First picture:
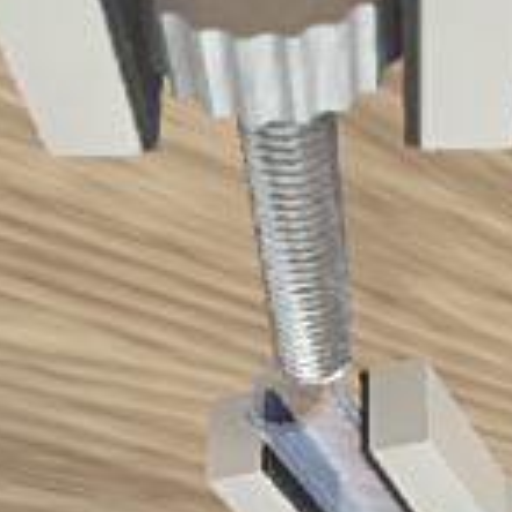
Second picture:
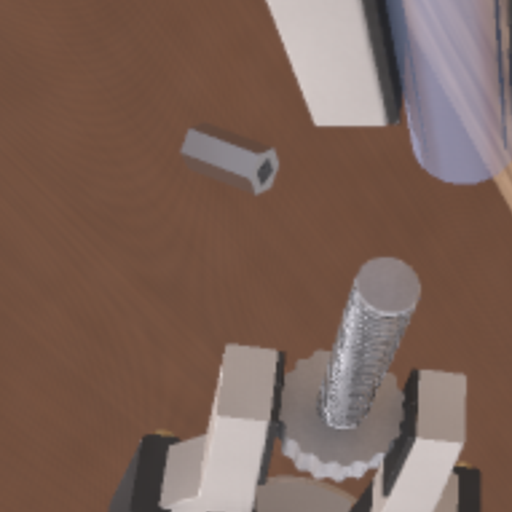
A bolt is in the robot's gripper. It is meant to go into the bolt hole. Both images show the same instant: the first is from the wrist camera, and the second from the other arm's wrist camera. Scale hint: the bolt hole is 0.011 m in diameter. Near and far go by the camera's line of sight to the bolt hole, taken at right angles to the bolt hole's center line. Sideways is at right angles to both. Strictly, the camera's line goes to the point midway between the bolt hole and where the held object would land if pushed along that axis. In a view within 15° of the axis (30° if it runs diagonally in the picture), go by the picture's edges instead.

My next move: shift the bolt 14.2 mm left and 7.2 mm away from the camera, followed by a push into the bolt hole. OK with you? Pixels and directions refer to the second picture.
Not yet. That move goes the wrong way. Swing the bolt's back end 17° right and 6° towards the camera, pivoting on its leading end. Move the bolt 14.2 mm right and 7.2 mm away from the camera. Then guide it straight in.
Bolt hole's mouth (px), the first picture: [288, 391]
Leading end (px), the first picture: [314, 354]
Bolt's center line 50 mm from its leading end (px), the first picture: [277, 38]
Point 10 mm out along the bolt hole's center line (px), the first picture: [259, 354]
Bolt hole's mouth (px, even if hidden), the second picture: [465, 140]
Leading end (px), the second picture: [388, 284]
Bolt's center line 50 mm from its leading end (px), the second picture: [343, 404]
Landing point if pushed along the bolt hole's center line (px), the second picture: [366, 201]
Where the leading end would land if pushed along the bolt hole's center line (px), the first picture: [371, 435]
